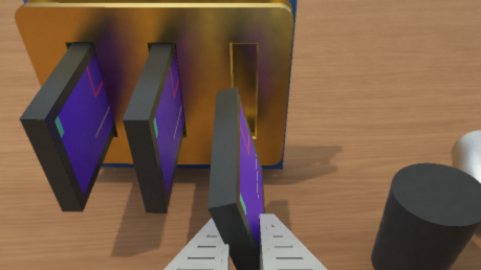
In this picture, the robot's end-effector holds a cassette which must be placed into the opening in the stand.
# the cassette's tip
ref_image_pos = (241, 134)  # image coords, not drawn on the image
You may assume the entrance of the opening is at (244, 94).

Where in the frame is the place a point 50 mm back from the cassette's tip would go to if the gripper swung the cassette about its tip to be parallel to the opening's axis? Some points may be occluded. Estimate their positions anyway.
(236, 228)
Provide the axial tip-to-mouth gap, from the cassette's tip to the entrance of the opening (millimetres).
18.5 mm
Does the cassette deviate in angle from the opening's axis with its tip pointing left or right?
left
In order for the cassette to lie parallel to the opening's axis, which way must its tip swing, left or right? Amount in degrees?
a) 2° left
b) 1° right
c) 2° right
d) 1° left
c
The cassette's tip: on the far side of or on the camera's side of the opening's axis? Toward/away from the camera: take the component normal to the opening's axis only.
far side
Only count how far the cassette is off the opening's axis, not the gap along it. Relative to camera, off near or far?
Far
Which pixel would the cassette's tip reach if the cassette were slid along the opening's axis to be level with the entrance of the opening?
(242, 108)
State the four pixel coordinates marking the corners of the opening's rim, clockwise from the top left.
(231, 44), (257, 44), (255, 137), (233, 137)
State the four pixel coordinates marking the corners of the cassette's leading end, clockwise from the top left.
(216, 91), (236, 86), (262, 169), (245, 173)
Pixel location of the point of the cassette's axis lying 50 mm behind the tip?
(241, 227)
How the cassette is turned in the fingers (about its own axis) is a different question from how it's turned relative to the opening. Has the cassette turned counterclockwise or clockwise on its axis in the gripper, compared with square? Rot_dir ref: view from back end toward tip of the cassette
counterclockwise
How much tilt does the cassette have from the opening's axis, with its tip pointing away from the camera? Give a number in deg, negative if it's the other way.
+1
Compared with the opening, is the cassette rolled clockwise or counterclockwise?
counterclockwise
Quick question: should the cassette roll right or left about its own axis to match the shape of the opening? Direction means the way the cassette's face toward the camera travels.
right
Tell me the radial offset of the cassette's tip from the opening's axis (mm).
5.9 mm
